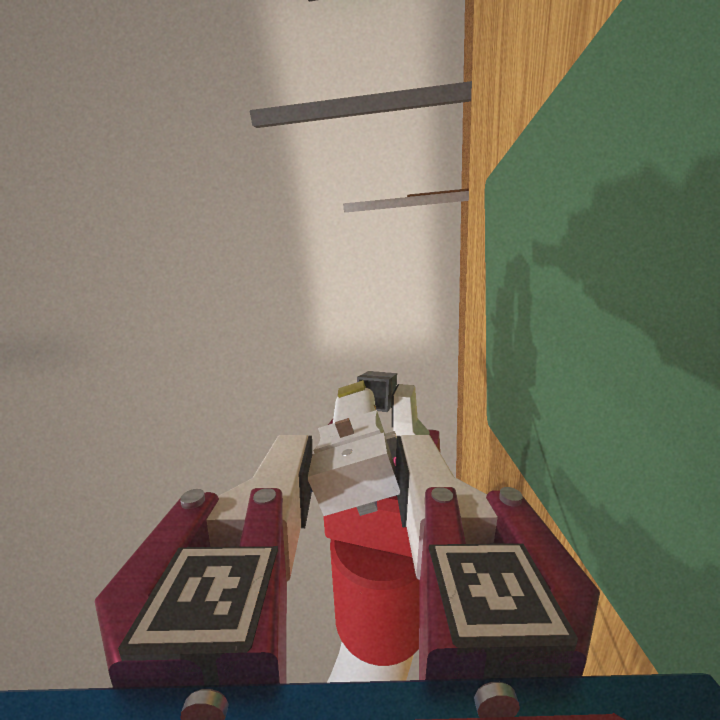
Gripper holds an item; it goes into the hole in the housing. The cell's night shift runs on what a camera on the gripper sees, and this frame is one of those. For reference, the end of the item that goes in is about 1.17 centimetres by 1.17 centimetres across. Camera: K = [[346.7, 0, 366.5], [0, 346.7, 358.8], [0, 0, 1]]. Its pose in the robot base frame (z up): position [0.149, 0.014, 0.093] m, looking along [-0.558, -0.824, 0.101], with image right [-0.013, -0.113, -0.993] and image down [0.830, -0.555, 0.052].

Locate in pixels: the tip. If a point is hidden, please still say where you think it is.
(355, 394)

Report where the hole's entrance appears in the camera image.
(372, 394)

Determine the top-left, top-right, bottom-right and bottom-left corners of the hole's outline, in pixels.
(360, 380), (385, 383), (383, 408), (359, 405)

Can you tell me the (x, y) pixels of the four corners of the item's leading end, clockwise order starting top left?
(340, 387), (362, 381), (369, 401), (347, 408)

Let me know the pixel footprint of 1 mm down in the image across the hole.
1.9

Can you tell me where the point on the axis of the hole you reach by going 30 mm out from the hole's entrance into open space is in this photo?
(354, 408)

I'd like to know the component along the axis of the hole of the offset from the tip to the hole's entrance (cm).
2.3 cm

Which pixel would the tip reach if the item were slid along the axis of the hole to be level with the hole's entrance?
(368, 385)

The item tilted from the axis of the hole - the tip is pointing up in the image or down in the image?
up

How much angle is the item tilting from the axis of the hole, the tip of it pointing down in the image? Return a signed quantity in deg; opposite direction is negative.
-10.6

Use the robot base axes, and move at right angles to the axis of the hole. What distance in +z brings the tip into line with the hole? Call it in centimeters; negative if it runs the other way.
-0.2

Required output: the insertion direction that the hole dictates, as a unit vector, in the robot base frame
[-0.63, -0.76, -0.18]

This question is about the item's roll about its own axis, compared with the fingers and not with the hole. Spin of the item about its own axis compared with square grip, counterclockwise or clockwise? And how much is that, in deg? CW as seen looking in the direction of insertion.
counterclockwise, 18.8 deg

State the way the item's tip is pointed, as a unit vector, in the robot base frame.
[-0.78, -0.62, 0.11]

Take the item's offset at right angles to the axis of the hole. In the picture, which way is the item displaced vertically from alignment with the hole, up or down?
Up

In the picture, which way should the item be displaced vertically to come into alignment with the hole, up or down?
Down

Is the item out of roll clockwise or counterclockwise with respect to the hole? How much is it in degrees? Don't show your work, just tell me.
counterclockwise, 18.8 deg

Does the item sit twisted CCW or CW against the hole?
It sits twisted 18.8° CCW.

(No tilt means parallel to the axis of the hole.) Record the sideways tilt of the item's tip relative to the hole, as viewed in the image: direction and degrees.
Left, 17.5°

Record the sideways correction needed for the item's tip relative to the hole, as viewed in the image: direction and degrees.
Right, 17.5°

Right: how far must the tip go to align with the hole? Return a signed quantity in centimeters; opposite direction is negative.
0.2

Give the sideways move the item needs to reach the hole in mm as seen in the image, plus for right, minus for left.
+2 mm
